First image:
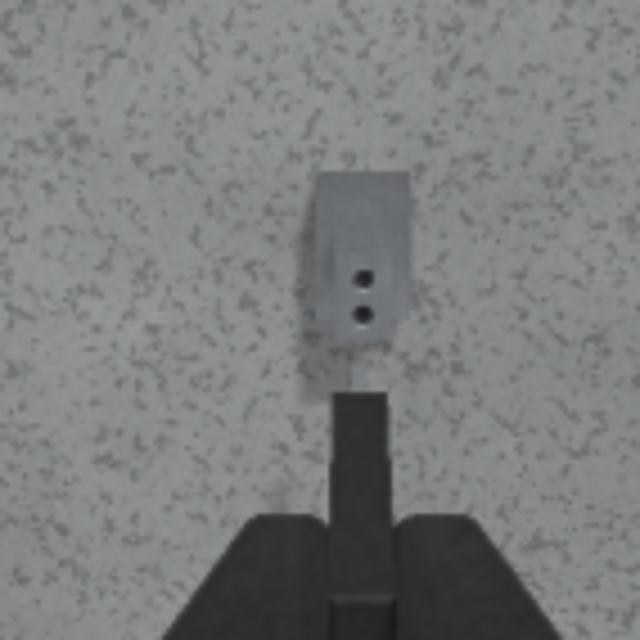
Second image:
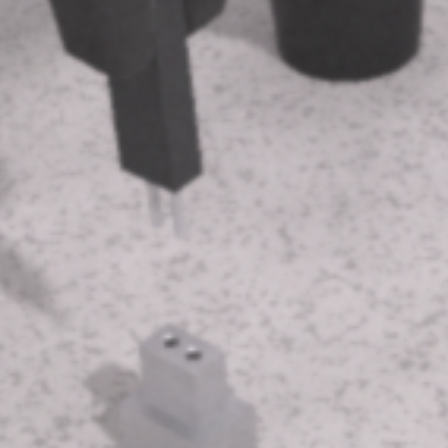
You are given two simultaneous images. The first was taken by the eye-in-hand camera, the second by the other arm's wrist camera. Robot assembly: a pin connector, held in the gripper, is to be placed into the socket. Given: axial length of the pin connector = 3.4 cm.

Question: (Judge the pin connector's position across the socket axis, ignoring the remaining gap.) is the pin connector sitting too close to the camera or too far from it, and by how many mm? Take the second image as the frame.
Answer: too far from the camera, 0.7 mm
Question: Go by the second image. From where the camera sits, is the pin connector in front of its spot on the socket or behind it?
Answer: behind
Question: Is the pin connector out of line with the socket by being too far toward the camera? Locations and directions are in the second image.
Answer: No
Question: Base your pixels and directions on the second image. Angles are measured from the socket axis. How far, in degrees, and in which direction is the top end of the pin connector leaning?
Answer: 2° to the left
